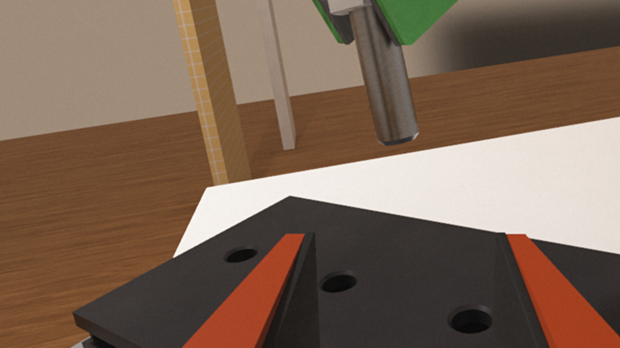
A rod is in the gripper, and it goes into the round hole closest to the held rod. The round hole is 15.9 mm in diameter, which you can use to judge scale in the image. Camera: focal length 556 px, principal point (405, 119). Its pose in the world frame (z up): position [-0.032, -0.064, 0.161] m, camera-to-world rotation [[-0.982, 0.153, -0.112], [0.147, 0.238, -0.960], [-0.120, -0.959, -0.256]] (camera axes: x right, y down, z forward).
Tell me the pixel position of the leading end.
(399, 141)

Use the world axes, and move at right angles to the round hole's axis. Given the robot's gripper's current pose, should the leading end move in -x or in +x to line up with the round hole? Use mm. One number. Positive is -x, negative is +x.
19.3

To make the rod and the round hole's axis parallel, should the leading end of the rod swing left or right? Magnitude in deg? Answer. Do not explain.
5 degrees left

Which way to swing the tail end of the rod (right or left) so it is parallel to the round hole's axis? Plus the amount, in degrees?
5 degrees right

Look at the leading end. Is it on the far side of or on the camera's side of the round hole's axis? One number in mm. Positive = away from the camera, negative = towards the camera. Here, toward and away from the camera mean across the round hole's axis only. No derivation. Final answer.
-6.6

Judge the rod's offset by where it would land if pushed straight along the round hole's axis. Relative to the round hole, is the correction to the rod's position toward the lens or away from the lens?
Away from the lens

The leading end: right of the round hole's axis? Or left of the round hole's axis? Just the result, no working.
Left

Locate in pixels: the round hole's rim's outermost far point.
(469, 306)

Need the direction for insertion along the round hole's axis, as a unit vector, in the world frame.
[0.00, 0.00, -1.00]

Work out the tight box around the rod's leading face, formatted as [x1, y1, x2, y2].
[383, 137, 415, 145]

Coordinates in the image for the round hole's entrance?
(471, 318)

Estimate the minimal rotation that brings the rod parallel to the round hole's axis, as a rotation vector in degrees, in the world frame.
[-7, -4, 0]

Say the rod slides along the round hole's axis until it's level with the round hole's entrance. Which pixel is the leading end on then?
(424, 333)

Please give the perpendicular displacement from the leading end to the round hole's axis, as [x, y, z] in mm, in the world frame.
[-19.3, -3.7, 0.0]

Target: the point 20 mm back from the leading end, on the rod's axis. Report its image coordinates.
(387, 84)

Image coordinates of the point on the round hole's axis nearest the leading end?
(451, 129)

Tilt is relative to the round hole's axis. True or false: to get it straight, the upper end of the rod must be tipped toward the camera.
True

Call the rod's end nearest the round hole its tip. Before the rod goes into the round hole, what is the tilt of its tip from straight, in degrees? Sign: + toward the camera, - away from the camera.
+7°
